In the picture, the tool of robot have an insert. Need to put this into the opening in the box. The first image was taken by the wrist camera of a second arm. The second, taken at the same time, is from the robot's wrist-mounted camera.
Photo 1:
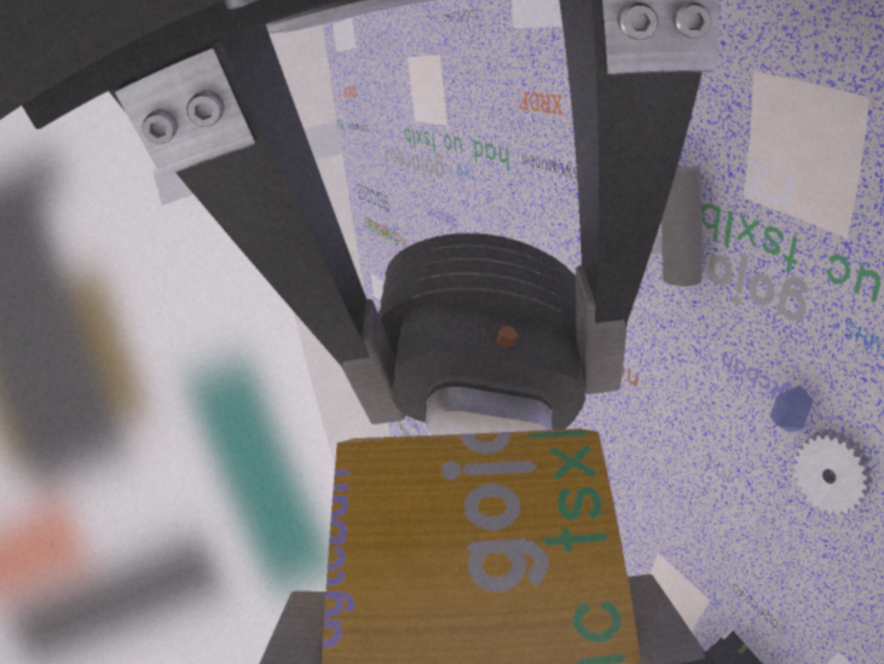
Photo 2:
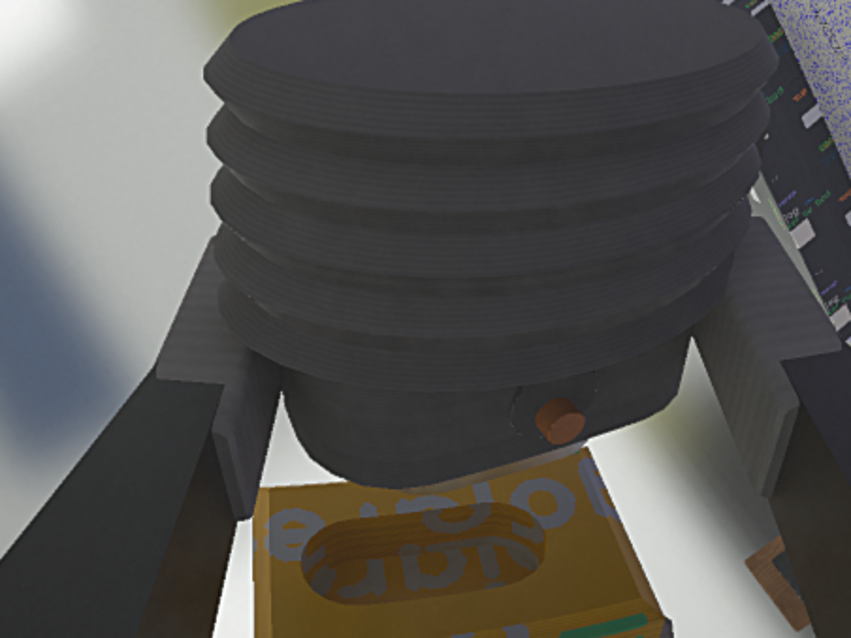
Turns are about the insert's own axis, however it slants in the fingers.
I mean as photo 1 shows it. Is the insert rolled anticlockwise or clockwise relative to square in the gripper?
Clockwise
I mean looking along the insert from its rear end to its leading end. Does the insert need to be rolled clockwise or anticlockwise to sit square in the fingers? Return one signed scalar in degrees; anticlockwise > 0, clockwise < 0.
-23
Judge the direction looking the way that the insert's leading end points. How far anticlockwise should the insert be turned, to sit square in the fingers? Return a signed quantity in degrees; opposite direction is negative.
-23
